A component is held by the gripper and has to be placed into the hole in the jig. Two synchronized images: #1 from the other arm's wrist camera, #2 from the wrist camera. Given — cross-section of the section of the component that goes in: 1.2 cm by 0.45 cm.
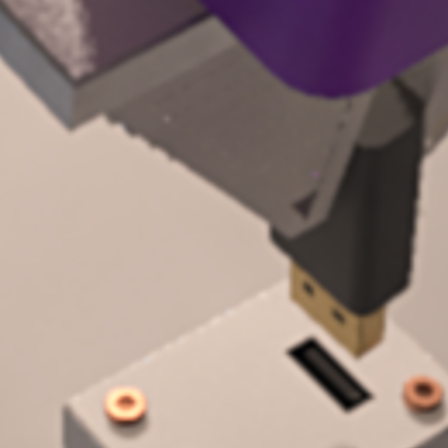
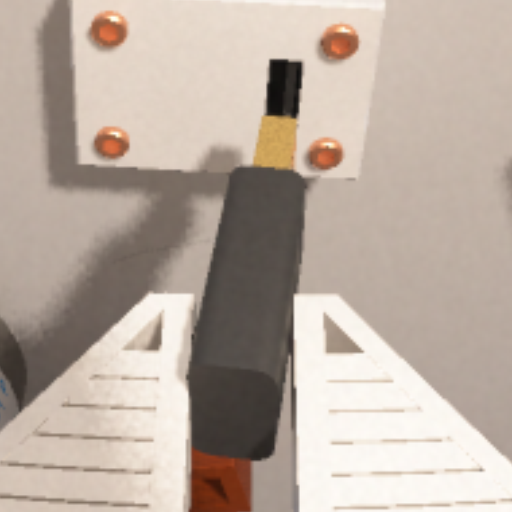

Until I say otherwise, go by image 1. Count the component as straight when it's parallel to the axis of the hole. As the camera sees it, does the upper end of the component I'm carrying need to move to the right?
Yes

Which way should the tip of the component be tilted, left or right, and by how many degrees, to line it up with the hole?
Left, 4 degrees

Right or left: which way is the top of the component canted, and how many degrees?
Left, 4 degrees

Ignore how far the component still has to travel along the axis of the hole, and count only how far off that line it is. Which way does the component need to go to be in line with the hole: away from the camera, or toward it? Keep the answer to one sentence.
It needs to go away from the camera.

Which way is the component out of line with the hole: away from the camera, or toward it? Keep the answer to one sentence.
It is out of line toward the camera.

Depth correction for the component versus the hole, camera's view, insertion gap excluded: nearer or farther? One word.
farther

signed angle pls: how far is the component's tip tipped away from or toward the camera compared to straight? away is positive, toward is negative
+6°

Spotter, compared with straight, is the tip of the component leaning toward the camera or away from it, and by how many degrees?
Away from the camera, 6°

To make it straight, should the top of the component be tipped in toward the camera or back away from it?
It should be tipped 6 degrees back away from the camera.
